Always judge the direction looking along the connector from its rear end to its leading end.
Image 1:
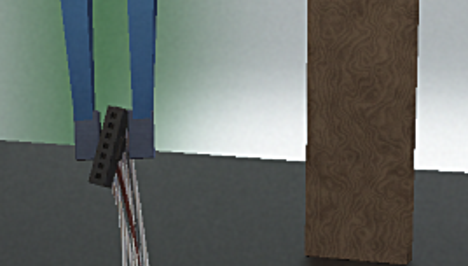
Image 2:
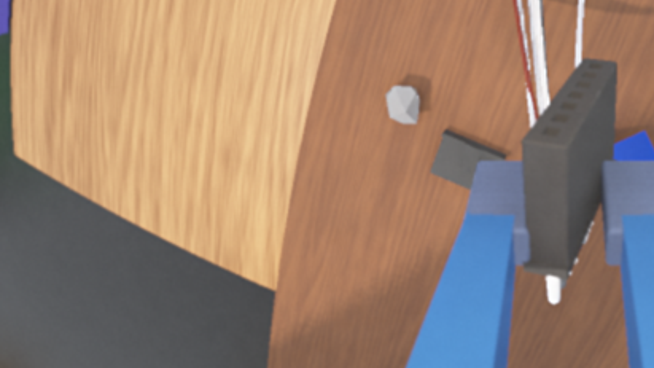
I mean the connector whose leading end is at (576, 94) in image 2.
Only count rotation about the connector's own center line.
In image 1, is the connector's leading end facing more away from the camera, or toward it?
toward
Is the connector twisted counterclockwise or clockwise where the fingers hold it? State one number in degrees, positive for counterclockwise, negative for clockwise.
17
